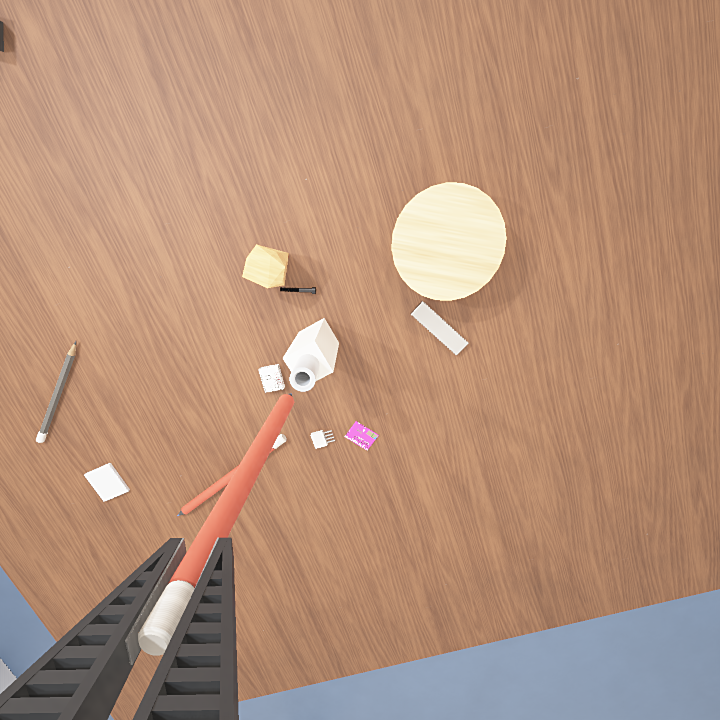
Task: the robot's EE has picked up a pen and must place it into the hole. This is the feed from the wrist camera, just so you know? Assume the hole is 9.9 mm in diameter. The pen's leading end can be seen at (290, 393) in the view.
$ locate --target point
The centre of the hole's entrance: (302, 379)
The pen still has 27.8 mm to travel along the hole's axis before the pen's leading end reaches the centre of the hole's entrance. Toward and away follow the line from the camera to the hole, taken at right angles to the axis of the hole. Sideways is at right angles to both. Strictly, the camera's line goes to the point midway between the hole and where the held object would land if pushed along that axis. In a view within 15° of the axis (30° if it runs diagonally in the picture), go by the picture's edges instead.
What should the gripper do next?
Tilt the pen's rear end 2.3° to the right, pivoting on its leading end. Move the pen 3 mm to the right. Then push it straight in.
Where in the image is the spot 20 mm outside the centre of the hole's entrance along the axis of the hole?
(297, 391)
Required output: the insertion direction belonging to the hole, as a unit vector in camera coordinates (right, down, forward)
[0.01, -0.29, 0.96]
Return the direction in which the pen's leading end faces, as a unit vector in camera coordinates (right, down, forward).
[0.06, -0.30, 0.95]
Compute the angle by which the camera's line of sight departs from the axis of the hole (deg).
22.1°
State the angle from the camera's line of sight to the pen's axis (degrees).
26.2°
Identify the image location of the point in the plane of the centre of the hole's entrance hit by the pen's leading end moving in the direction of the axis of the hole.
(298, 377)
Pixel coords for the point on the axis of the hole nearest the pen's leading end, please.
(295, 396)
